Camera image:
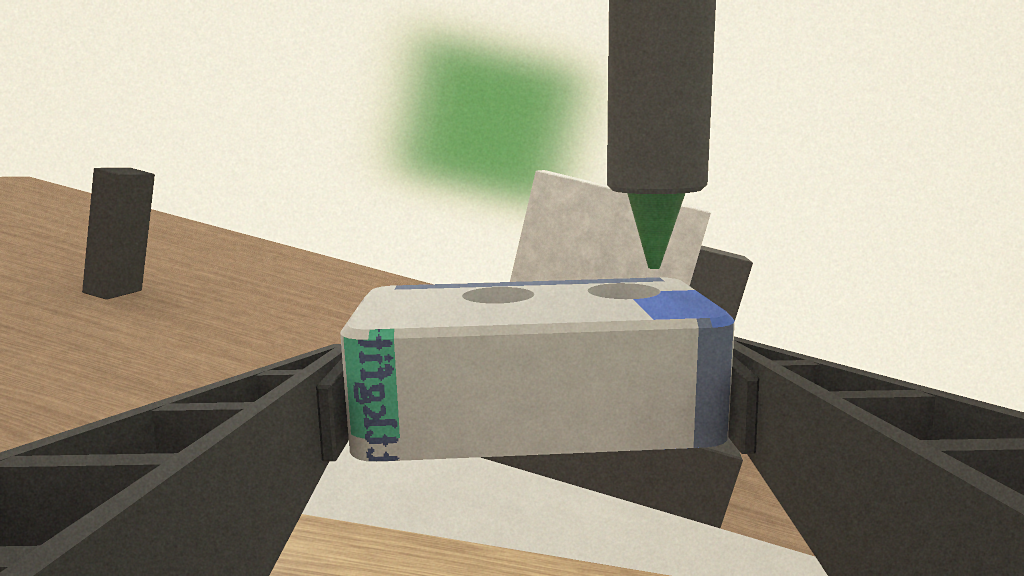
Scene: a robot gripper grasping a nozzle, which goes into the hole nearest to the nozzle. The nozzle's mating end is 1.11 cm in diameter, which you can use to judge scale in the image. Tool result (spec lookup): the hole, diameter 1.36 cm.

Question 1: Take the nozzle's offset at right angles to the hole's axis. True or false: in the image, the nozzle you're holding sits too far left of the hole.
False
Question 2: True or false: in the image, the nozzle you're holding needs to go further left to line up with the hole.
True
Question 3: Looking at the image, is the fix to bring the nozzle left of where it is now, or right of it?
The fix is to bring it left.
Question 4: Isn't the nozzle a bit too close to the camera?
No
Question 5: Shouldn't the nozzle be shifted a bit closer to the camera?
Yes
